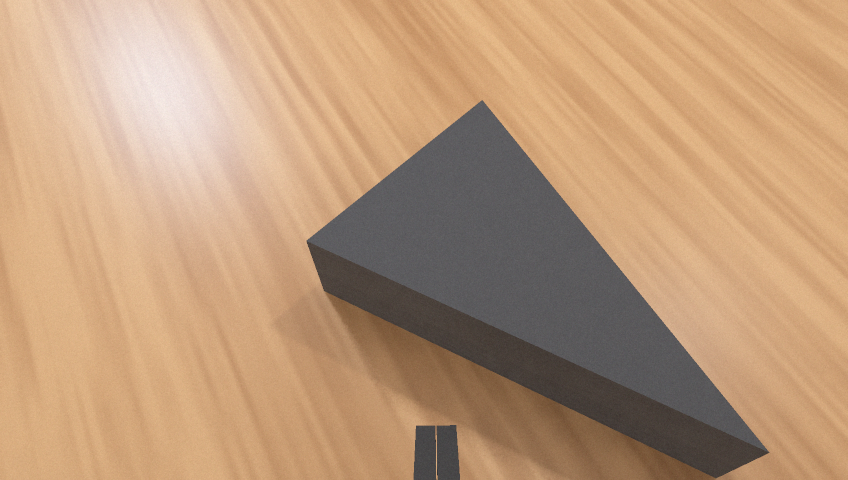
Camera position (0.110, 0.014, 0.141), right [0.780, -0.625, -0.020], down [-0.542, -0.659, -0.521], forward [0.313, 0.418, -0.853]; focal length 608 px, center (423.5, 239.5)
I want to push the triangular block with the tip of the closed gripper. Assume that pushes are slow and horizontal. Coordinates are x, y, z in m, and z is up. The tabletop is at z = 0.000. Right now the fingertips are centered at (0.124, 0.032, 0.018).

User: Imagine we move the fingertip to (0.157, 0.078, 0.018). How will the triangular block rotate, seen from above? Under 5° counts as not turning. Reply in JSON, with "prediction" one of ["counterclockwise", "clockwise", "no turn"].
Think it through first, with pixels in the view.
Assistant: The push goes from (436, 468) to (420, 223).
In the view, it goes mostly up.
The center of mass is at (496, 270). Projected to the push's height, it's at (498, 260).
The push's line passes left of the center of mass.
Pushing up, left of the center of mass, turns it clockwise.
Answer: {"prediction": "clockwise"}
